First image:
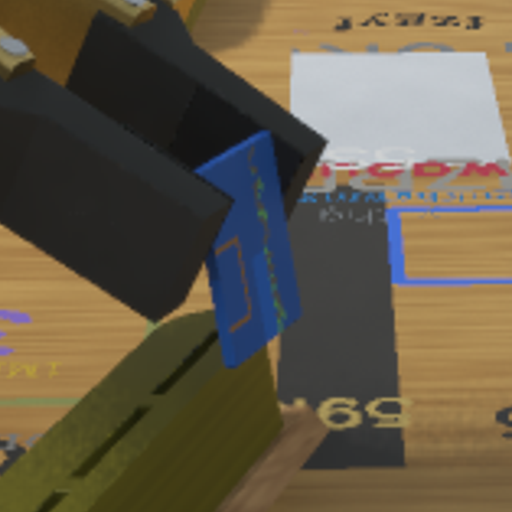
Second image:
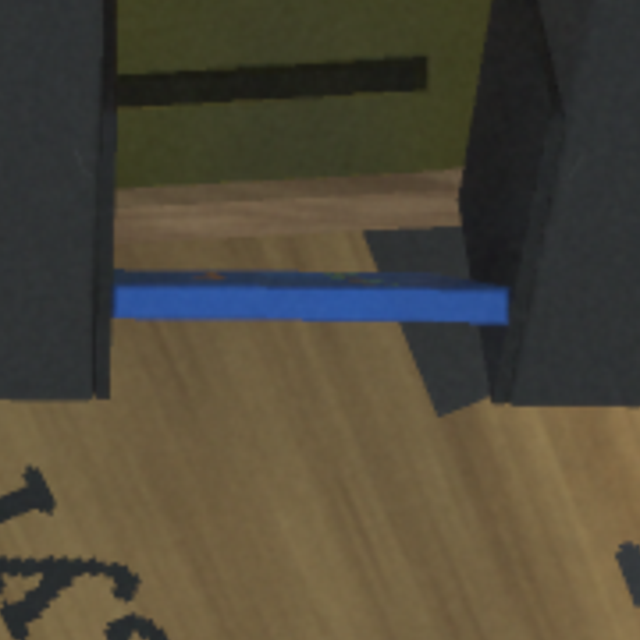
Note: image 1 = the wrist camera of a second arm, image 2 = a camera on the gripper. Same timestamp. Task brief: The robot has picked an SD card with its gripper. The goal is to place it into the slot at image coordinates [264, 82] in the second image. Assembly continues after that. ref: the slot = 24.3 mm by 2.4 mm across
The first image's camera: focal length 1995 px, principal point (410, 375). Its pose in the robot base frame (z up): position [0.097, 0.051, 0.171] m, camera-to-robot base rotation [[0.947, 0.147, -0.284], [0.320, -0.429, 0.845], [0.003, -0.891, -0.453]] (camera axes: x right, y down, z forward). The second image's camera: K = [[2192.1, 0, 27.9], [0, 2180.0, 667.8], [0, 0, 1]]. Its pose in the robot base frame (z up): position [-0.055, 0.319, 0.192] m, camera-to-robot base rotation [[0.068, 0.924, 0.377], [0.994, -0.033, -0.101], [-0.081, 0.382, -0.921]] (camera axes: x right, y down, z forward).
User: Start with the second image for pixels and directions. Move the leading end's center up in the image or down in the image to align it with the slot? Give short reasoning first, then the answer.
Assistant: Leading end at (267, 285), slot at (264, 82)
Gap along the axis ≈ 3.5 mm
Pushed straight in, it lands at (266, 283)
Its miss has a component of 200.2 px down in the image
Scale that way ≈ 13.47 px/mm
Offset = 200.2 / 13.47 = 14.9 mm
=> up
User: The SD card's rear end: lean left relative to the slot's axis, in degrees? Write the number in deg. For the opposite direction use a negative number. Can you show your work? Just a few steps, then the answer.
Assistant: Leading end at (267, 285)
30 mm back along its center line: (307, 302)
If it were straight, that would be at (274, 306)
The difference has a component of 32.8 px right
At about 16.38 px/mm, that's 32.8 / 16.38 = 2.0 mm
Its rear end leans asin(2.0 / 30) = 4° that way, so its leading end points left
=> -4
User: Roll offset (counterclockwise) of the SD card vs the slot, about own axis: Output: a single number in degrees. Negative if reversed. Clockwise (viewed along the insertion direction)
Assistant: -4
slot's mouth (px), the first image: (188, 361)
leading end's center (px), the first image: (264, 341)
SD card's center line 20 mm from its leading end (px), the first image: (243, 224)
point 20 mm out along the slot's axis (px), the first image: (163, 250)
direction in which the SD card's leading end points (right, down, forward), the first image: [0.15, 0.93, 0.34]
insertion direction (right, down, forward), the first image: [0.16, 0.90, 0.40]
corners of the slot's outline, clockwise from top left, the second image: (101, 75), (428, 56), (428, 90), (102, 109)
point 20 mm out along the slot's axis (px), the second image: (267, 68)
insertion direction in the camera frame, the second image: [0.09, -0.21, 0.97]
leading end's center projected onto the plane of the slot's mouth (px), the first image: (269, 361)
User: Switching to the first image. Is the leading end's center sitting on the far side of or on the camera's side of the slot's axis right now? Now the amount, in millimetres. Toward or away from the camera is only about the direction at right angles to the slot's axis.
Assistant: 7.3 mm to the camera's side
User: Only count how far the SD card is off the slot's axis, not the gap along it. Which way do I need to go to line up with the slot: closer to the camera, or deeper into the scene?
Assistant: Deeper into the scene.
